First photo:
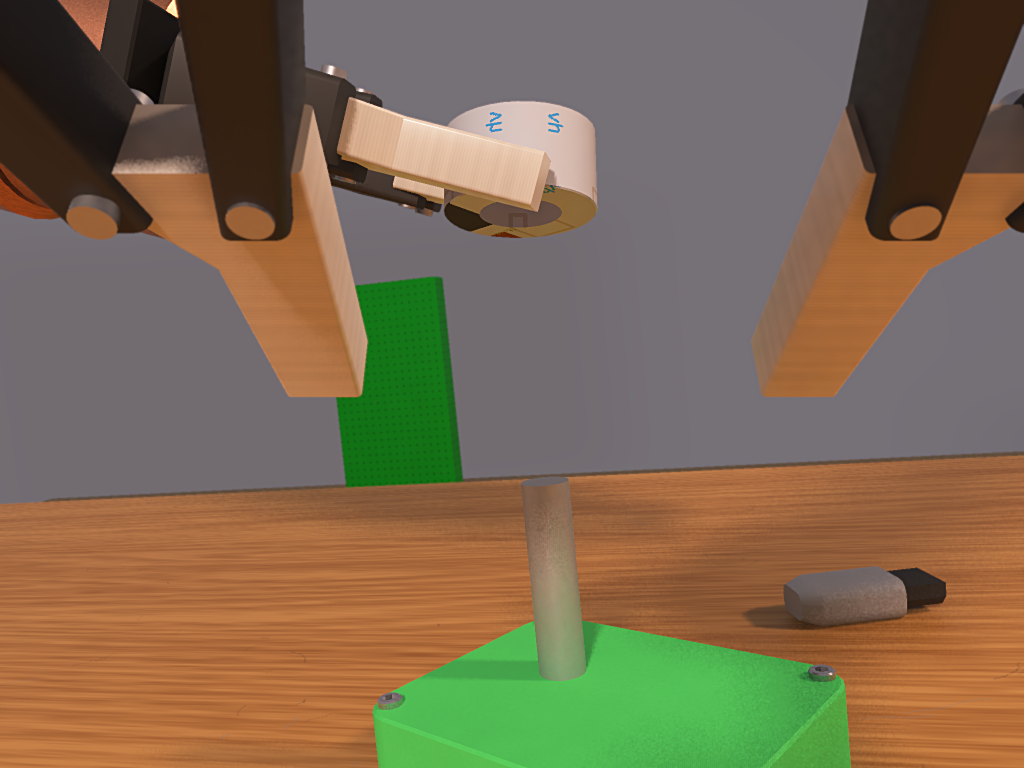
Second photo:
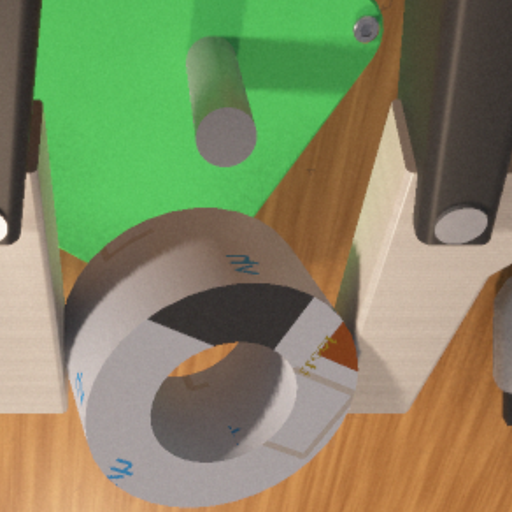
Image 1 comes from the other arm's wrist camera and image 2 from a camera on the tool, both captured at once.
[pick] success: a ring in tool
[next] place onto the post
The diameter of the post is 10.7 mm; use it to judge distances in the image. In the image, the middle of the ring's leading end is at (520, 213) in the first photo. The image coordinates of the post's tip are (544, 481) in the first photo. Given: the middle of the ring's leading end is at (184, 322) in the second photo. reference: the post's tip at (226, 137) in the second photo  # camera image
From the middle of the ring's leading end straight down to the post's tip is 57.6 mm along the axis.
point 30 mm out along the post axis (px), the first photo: (531, 346)
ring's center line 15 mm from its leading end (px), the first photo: (519, 144)
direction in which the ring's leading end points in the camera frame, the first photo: [0.01, 0.99, -0.15]
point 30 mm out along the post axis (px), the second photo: (241, 213)
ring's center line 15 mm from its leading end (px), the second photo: (219, 396)
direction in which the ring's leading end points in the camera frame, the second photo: [-0.23, -0.62, 0.75]
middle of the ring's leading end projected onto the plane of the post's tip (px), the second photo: (172, 147)
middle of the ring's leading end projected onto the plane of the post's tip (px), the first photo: (546, 489)

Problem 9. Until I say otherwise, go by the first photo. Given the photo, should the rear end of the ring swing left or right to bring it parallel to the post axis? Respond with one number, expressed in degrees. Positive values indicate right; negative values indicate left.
-4

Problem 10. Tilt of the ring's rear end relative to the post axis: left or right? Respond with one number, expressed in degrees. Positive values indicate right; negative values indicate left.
4

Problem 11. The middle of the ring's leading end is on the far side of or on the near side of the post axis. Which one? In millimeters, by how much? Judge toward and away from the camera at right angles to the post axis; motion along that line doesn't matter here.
near side, 9.5 mm

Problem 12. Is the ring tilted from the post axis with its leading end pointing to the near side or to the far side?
near side
